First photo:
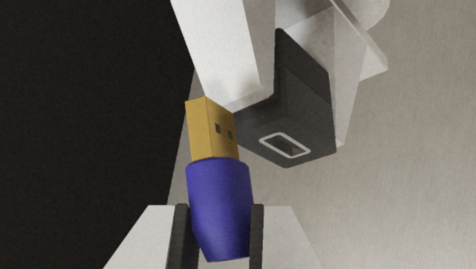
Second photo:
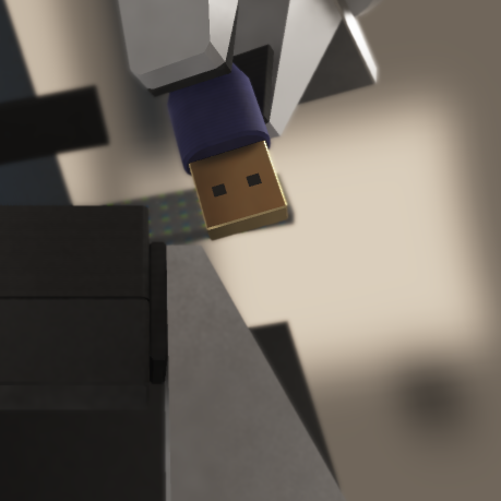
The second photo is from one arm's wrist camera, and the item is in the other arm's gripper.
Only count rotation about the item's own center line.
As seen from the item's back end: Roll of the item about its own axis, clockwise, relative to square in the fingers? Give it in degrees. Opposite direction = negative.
-19
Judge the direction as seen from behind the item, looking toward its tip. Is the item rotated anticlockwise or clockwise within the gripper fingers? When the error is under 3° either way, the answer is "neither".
anticlockwise
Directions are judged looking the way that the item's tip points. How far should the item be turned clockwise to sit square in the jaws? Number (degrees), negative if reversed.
+19
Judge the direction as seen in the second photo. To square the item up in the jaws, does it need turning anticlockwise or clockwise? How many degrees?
19° anticlockwise
